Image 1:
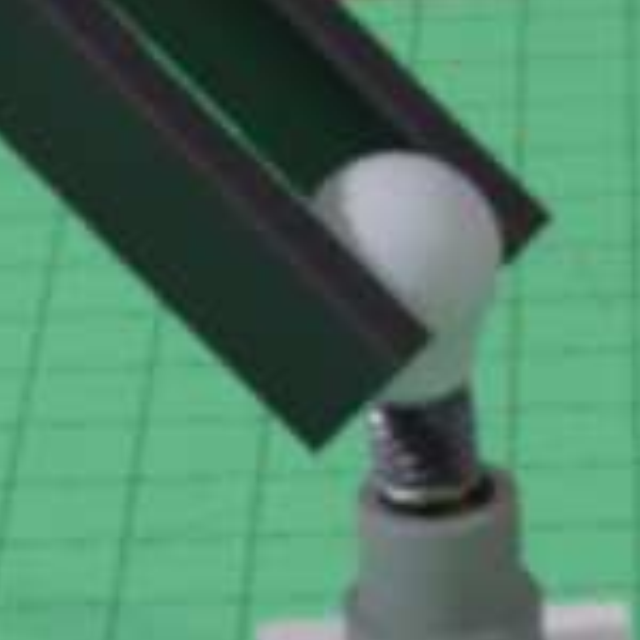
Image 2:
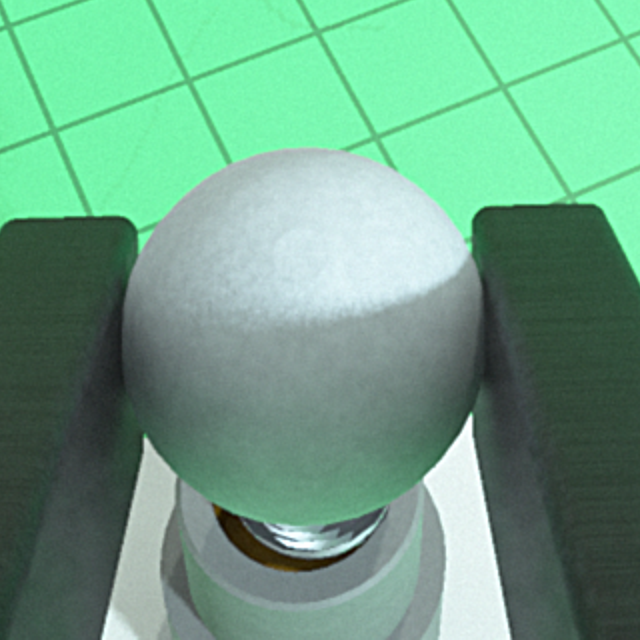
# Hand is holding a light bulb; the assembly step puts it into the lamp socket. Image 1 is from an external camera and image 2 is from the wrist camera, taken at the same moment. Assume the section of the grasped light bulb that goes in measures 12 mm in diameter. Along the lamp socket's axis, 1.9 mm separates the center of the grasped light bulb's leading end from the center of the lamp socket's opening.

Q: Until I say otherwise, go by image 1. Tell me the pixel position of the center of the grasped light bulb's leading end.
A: (429, 478)
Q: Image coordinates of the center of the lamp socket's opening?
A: (436, 491)
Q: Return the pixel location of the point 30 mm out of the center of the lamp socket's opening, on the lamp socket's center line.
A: (422, 235)
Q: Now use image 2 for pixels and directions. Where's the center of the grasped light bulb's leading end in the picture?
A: (312, 476)
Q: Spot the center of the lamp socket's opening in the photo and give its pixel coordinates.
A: (300, 483)
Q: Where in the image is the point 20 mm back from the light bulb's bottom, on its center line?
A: (307, 367)
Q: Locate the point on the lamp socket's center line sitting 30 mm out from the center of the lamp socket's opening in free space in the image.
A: (289, 270)
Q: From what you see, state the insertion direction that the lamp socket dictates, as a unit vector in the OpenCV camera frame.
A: [-0.03, 0.66, 0.75]
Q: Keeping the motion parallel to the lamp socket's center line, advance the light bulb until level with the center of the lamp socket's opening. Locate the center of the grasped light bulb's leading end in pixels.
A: (313, 487)
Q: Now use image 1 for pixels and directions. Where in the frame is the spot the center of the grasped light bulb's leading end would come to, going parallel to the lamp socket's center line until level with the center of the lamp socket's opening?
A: (430, 494)
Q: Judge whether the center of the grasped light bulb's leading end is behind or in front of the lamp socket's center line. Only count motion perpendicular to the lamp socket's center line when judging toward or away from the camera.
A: in front
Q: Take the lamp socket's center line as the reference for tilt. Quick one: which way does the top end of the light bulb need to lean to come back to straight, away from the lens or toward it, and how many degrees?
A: Toward the lens, 2°
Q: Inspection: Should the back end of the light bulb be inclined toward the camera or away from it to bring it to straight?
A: The back end should be inclined 2° toward the camera.
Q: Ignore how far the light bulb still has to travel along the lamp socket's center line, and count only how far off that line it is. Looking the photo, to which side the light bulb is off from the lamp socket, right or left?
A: Left
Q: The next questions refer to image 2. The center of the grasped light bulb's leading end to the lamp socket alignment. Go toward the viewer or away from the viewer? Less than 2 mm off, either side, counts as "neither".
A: neither
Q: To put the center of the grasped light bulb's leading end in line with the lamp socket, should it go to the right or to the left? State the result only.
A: left
